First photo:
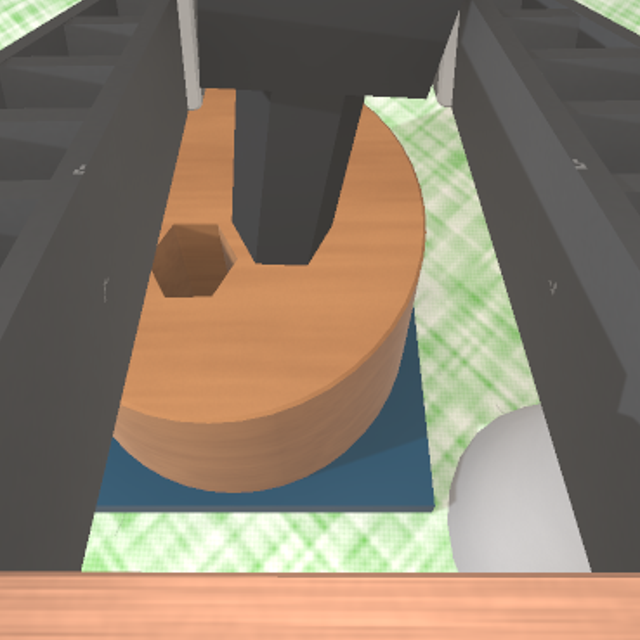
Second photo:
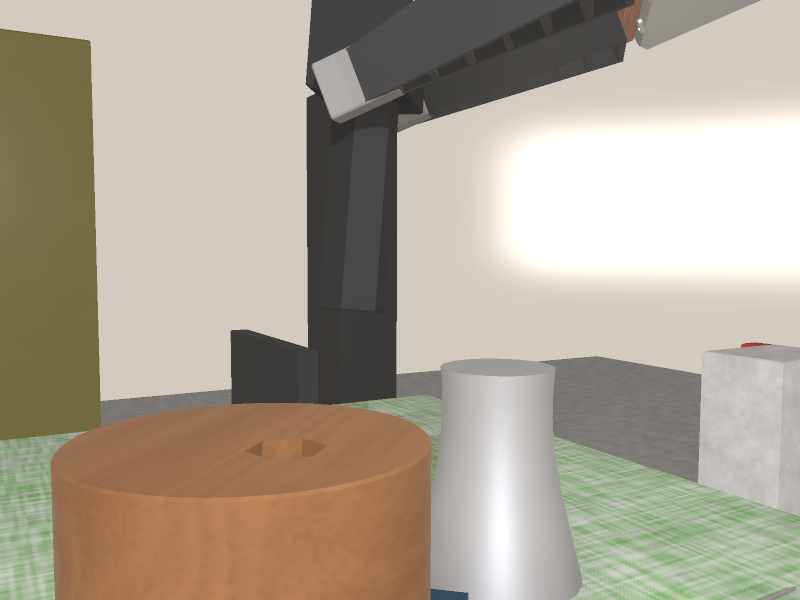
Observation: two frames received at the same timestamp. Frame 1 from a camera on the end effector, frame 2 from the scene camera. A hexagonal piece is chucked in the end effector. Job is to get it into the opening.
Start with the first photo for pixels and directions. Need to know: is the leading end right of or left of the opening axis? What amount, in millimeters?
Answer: 25.2 mm right
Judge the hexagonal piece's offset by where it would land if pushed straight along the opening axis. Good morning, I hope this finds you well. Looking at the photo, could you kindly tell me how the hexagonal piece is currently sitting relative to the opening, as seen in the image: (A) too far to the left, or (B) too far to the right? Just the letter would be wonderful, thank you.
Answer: B
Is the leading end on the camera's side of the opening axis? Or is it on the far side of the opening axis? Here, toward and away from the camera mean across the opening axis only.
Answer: Camera's side
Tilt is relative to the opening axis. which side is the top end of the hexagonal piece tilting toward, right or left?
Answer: right
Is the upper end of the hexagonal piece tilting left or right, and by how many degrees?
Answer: Right, 5 degrees
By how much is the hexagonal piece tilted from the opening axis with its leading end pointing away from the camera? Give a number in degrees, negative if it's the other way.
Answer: +4
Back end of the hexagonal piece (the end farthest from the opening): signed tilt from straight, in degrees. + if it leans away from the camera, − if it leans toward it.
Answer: -4°
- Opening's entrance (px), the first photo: (191, 259)
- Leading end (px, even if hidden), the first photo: (282, 224)
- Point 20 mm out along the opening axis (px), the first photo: (182, 225)
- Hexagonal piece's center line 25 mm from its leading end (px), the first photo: (289, 171)
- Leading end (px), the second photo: (351, 310)
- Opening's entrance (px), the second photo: (286, 448)
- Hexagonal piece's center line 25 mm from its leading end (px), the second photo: (356, 241)
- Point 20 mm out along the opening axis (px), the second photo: (286, 388)
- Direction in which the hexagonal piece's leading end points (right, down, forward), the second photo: [-0.07, 1.00, -0.02]
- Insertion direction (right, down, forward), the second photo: [0.00, 1.00, 0.07]
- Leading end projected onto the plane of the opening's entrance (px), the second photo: (351, 430)
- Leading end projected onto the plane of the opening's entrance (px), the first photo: (287, 301)
